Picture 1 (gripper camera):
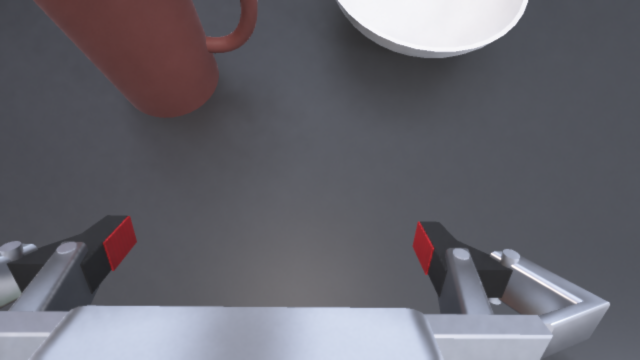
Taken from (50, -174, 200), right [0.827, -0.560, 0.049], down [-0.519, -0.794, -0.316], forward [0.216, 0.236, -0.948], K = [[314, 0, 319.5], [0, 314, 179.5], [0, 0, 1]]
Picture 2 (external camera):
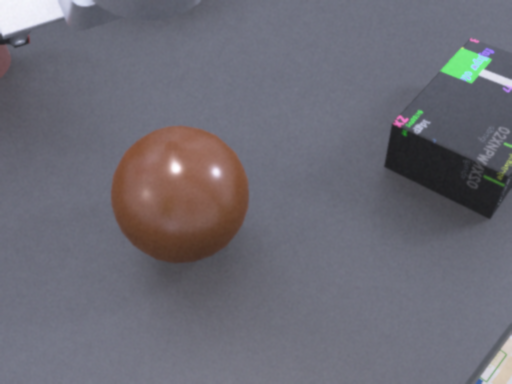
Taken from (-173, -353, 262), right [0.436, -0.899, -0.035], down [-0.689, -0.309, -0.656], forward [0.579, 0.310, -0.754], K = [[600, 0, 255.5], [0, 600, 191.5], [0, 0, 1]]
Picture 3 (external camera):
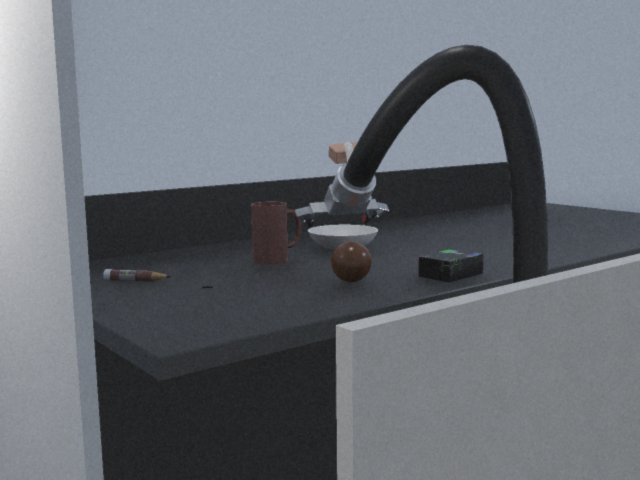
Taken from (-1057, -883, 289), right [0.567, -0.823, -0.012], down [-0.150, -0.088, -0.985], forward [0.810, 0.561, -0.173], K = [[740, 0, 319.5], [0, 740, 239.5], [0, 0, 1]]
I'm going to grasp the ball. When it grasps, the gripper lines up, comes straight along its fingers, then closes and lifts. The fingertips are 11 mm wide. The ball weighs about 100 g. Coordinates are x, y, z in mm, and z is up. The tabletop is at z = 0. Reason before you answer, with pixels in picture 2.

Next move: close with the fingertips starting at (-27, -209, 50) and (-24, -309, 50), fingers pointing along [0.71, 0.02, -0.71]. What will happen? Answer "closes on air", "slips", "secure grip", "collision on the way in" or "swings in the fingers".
Open fingertips: (134, 179) and (331, 243)
Their height above the table: 50 mm
Way in: a finger hits the ball at (121, 187).
Answer: collision on the way in
